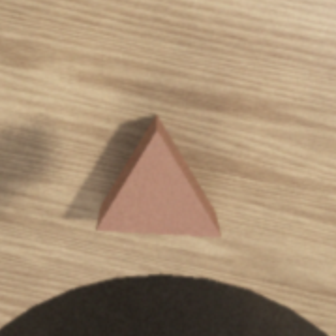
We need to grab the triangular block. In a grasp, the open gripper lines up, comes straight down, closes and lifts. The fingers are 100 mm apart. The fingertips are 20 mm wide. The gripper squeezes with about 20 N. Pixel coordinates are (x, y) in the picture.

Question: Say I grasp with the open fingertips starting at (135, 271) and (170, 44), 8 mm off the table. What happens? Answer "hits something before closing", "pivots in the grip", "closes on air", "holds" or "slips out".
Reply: holds
